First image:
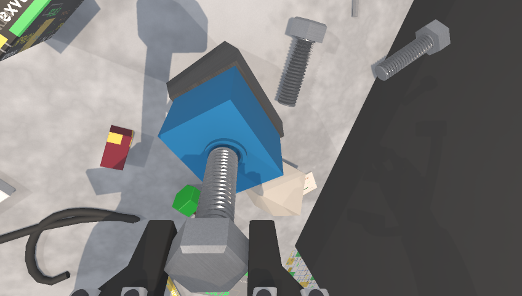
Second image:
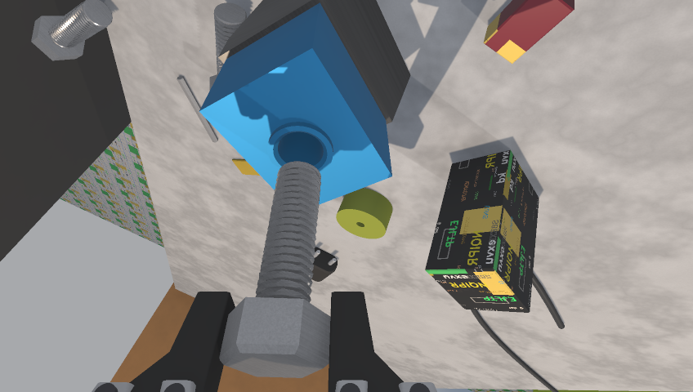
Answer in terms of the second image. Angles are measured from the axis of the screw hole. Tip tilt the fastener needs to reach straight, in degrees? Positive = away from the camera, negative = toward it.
+6°
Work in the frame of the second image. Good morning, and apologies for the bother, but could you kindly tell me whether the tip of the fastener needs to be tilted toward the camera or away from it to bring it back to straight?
Away
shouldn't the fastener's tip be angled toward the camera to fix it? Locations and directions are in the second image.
no
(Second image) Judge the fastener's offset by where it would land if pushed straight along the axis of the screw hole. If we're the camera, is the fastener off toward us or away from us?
away from us
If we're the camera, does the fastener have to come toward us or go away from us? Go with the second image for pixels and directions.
toward us
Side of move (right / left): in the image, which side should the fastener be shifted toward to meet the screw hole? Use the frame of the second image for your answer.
Left
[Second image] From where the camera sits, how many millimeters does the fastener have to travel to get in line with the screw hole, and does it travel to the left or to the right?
1 mm, to the left
